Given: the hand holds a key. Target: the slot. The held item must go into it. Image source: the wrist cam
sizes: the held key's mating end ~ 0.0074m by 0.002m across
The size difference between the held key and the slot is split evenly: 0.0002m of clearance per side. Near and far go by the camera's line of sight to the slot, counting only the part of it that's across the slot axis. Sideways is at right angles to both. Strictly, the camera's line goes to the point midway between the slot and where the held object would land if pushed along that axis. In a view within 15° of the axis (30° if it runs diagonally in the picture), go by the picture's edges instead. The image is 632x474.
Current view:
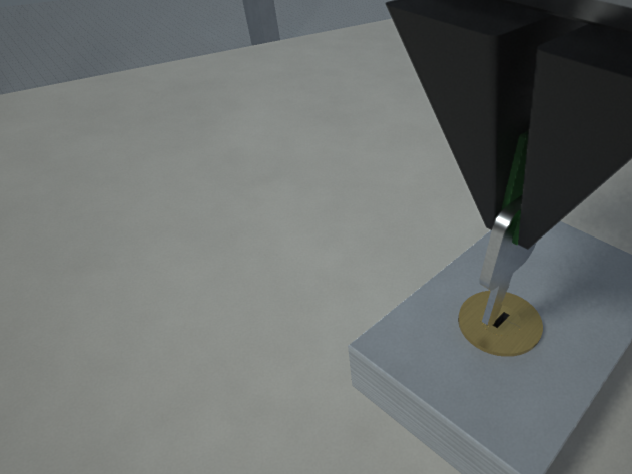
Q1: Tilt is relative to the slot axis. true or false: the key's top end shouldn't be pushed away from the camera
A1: true

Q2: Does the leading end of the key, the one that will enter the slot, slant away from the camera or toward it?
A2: toward

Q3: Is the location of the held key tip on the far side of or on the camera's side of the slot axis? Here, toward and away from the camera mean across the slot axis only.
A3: camera's side

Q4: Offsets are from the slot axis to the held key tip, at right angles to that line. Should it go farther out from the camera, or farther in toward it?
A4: Farther out from the camera, 7.2 mm.

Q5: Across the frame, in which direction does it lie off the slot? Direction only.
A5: left

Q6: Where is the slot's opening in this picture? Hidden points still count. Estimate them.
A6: (500, 319)

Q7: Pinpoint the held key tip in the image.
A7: (489, 323)

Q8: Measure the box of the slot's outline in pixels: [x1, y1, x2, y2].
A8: [490, 311, 509, 328]

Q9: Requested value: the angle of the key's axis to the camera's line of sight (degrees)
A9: 45 degrees

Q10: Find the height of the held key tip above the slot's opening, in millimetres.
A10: 4.5 mm

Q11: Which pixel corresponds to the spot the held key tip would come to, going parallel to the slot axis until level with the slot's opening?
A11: (486, 332)
